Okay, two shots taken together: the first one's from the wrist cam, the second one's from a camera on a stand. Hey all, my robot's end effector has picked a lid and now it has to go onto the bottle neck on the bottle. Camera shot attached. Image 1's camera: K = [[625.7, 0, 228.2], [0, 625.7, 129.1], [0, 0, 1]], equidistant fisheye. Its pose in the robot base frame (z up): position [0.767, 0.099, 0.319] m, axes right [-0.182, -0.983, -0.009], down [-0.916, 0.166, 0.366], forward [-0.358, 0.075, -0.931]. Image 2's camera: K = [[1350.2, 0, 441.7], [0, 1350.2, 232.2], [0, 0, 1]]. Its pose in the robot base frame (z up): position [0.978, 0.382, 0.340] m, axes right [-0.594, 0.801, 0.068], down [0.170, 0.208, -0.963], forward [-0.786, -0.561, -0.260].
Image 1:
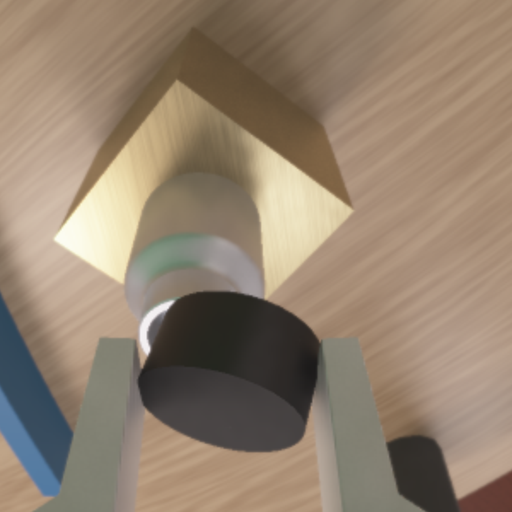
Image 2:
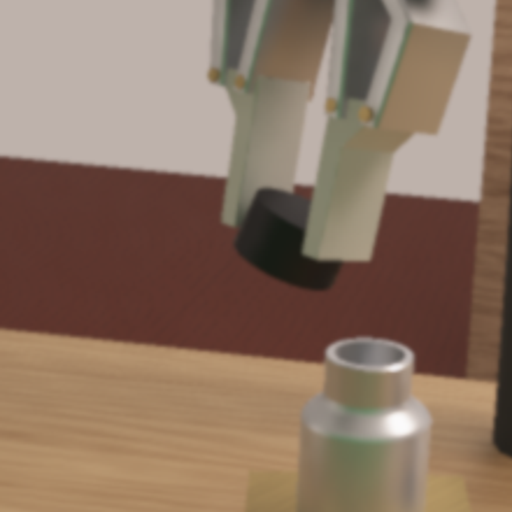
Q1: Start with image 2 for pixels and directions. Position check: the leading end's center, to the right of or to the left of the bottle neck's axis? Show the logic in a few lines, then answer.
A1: Leading end at (283, 263), bottle neck at (369, 353)
Gap along the axis ≈ 30.1 mm
Pushed straight on, it lands at (279, 356)
Its miss has a component of 90.0 px to the left
Scale that way ≈ 3.18 px/mm
Offset = 90.0 / 3.18 = 28.3 mm
Answer: Left
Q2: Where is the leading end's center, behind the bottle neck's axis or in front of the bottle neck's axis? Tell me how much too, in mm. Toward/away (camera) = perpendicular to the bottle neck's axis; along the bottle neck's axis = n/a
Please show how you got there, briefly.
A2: Image 2: leading end at (283, 263), bottle neck at (369, 353)
Image 1: leading end at (242, 340), bottle neck at (189, 338)
Let g be the gap along the axis, d the offset away from image 2's camera, and s the offset to the right in image 2
s ≈ -28.3 mm
In image 2 it looks 25.9 mm out along the axis: 0.94 g + 0.35 d + 0.01 s = 25.9
In image 1 it looks 10.7 mm across the axis (right is positive): 0.84 d - 0.55 s = 10.7
Solving: g = 30.0 mm, d = -5.8 mm
Answer: In front, 5.8 mm
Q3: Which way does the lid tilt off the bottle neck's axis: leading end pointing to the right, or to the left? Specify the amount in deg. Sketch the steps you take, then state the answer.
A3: Leading end at (283, 263)
10 mm back along its center line: (296, 235)
If it were straight, that would be at (284, 232)
The difference has a component of 12.2 px to the right
At about 3.3 px/mm, that's 12.2 / 3.3 = 3.7 mm
Its tail end leans asin(3.7 / 10) = 22° that way, so its leading end points to the left
Answer: Left, 22°
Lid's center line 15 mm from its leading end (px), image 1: (222, 402)
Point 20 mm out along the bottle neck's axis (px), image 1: (184, 391)
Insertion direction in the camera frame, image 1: [0.01, -0.37, 0.93]
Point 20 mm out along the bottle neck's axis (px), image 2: (373, 293)
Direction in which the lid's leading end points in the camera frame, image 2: [-0.43, 0.87, 0.24]
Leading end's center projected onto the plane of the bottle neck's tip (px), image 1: (241, 260)
